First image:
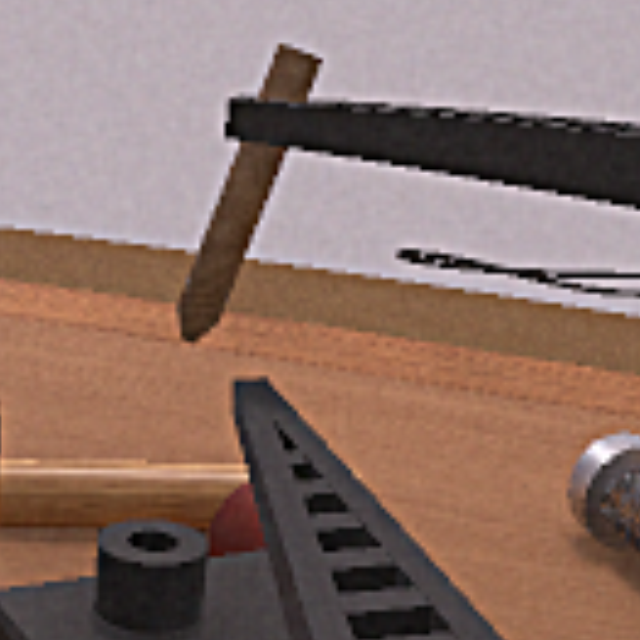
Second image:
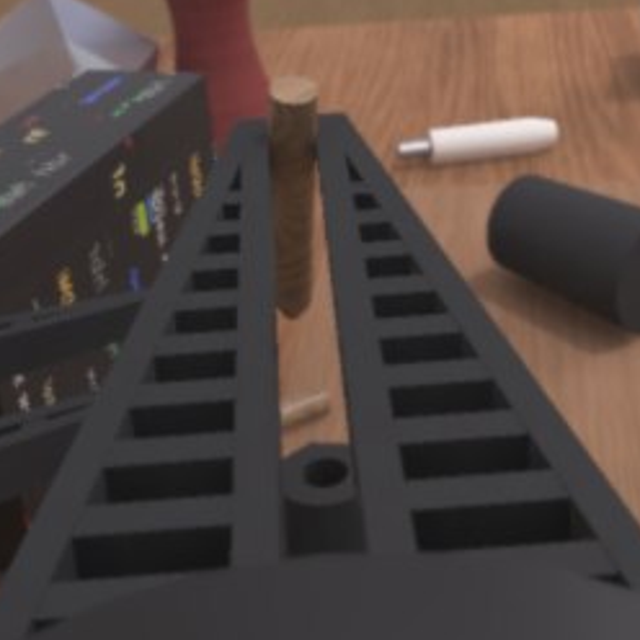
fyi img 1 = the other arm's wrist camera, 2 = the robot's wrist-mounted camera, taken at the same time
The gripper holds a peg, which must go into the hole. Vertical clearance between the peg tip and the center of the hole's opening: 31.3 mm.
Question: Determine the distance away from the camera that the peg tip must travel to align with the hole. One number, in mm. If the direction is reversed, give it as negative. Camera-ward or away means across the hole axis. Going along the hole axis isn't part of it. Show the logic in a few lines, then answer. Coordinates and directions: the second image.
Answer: The second image: lower end at (291, 315), hole at (324, 472)
The first image: lower end at (187, 340), hole at (153, 541)
Let g be the gap along the axis, d the offset away from the second image's camera, and s the offset to the right in the second image
s ≈ -2.2 mm
In the second image it looks 23.2 mm out along the axis: 0.8 g + 0.6 d = 23.2
In the first image it looks 2.9 mm across the axis (right is positive): -0.99 d + 0.13 s = 2.9
Solving: g = 31.4 mm, d = -3.2 mm
Answer: 3.2
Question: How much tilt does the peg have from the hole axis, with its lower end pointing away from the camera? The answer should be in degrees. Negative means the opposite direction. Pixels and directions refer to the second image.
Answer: 17
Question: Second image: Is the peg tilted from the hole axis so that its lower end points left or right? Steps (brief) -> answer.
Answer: Lower end at (291, 315)
30 mm back along its center line: (293, 161)
If it were straight, that would be at (269, 131)
The difference has a component of 20.3 px right
At about 7.2 px/mm, that's 20.3 / 7.2 = 2.8 mm
Its rear end leans asin(2.8 / 30) = 5° that way, so its lower end points left
Answer: left
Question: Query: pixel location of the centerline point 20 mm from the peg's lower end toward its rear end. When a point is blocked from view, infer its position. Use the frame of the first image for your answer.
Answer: (241, 204)
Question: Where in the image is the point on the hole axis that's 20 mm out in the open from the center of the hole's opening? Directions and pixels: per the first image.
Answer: (161, 411)
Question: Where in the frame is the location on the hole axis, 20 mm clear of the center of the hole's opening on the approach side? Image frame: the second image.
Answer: (312, 366)
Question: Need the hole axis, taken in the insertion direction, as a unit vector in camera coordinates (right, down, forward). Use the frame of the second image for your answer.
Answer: [0.10, 0.93, 0.37]
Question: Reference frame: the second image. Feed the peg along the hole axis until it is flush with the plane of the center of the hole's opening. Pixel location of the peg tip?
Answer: (312, 486)
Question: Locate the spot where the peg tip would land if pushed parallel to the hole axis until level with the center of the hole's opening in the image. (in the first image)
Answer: (172, 549)
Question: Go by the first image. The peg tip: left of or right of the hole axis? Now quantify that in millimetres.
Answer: 2.9 mm right
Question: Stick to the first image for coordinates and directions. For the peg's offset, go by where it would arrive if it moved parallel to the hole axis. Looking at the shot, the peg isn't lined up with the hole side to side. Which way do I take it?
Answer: Left
